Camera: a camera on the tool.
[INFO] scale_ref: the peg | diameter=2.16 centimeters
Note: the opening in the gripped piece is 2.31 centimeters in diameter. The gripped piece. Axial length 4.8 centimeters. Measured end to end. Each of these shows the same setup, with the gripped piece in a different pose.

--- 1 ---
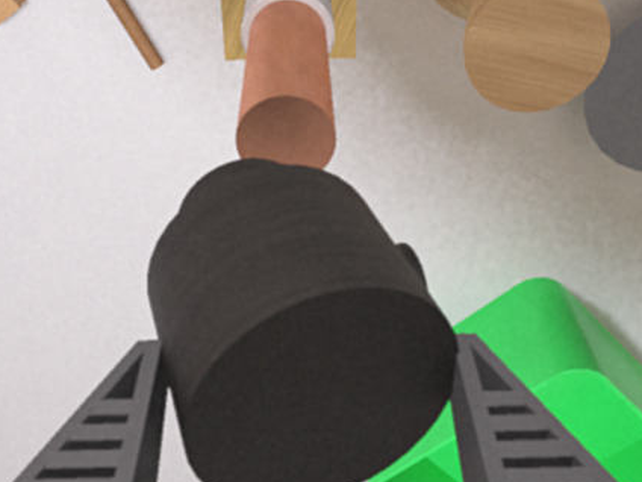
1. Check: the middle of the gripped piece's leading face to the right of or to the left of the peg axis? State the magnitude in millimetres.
Left, 7.8 mm
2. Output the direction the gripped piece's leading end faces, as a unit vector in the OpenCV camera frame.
[-0.32, -0.46, 0.83]

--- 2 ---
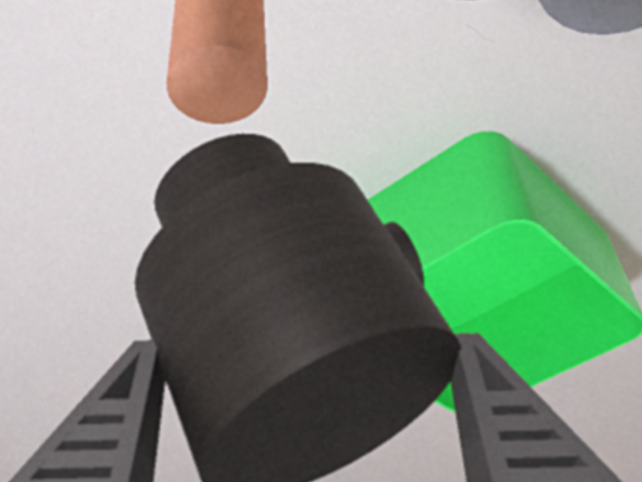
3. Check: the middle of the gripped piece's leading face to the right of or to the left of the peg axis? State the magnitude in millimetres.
Right, 1.4 mm
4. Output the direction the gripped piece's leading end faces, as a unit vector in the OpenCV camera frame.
[-0.42, -0.65, 0.63]
